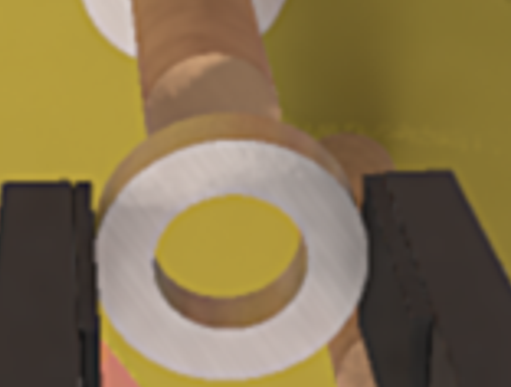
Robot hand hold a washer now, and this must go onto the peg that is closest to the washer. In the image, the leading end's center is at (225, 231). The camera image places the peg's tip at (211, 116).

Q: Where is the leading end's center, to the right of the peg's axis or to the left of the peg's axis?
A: Left
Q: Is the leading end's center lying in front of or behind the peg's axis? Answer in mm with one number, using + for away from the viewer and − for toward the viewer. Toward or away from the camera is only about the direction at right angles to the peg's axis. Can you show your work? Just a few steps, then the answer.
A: Leading end at (225, 231), peg at (211, 116)
Gap along the axis ≈ 16.3 mm
Pushed straight on, it lands at (211, 152)
Its miss has a component of 34.8 px away from the viewer
Scale that way ≈ 9.11 px/mm
Offset = 34.8 / 9.11 = 3.8 mm
Answer: 3.8
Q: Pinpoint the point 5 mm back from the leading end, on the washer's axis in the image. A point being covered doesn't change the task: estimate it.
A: (229, 257)
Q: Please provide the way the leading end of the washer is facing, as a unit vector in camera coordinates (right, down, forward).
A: [0.01, -0.42, 0.91]
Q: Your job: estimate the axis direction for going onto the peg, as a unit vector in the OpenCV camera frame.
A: [0.00, -0.43, 0.90]
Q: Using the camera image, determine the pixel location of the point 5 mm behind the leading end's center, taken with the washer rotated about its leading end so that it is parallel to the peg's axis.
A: (230, 258)
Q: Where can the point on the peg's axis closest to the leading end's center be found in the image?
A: (226, 193)
